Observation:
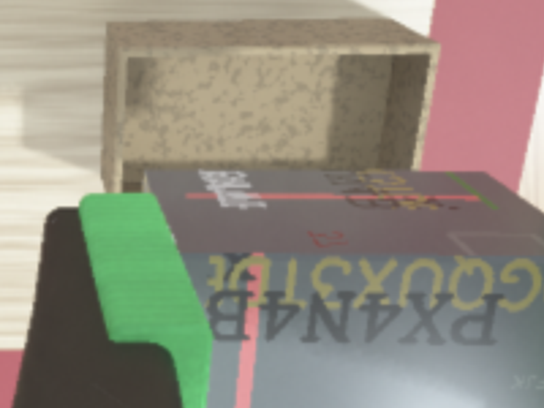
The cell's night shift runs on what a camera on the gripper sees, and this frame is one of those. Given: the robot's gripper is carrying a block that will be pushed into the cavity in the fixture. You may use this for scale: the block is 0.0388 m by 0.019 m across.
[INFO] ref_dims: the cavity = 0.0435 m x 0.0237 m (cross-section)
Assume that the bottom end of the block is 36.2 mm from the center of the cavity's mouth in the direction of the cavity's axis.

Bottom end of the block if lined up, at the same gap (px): [336, 216]
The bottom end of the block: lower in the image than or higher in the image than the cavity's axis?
Lower
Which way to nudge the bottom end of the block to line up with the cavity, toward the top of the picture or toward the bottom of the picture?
Up
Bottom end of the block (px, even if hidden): [301, 246]
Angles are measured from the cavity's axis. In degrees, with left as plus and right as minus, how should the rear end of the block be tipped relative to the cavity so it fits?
-2°
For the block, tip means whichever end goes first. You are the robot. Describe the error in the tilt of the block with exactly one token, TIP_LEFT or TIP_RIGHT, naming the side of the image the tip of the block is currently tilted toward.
TIP_RIGHT
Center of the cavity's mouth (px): [269, 135]
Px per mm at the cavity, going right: 6.7
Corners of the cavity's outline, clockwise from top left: [127, 57], [431, 53], [405, 210], [120, 211]
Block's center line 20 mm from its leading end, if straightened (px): [349, 315]
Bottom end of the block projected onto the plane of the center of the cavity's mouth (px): [242, 160]
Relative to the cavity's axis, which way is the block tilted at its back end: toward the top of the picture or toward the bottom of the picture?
Up
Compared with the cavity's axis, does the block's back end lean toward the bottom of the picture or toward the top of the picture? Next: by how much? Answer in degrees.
2° up
